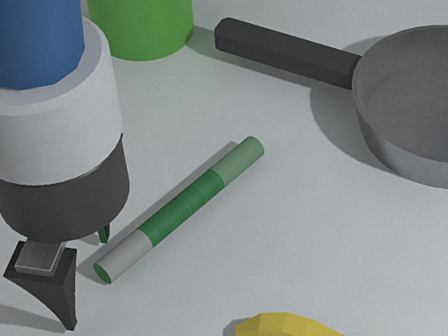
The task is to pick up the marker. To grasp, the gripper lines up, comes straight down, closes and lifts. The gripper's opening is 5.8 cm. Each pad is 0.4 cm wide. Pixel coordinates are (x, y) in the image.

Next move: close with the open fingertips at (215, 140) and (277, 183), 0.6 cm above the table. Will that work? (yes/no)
yes
